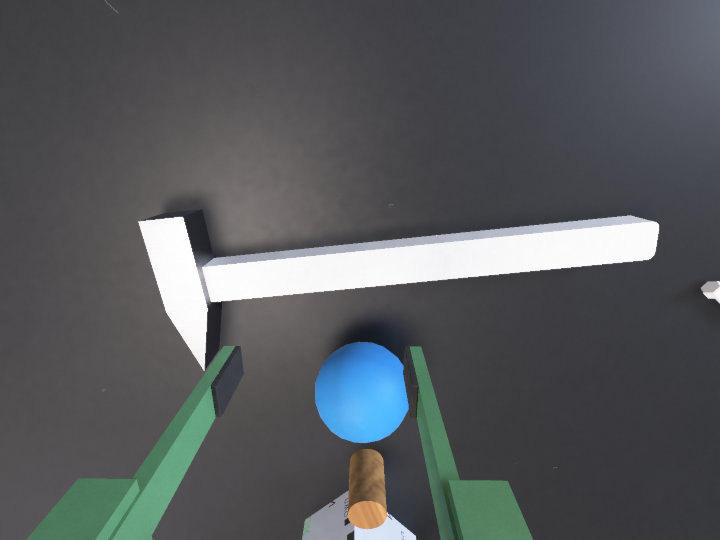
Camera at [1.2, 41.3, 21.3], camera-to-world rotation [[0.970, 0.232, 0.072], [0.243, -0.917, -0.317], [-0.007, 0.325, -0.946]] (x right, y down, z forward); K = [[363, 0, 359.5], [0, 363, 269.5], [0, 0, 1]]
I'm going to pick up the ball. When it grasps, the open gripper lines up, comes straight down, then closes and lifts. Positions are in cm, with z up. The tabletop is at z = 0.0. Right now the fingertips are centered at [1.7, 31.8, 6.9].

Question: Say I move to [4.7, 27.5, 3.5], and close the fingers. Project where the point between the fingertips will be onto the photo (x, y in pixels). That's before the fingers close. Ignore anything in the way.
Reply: [363, 399]

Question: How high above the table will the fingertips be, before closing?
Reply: 3.5 cm

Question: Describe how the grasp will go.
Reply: It's held firmly, and lifts cleanly.
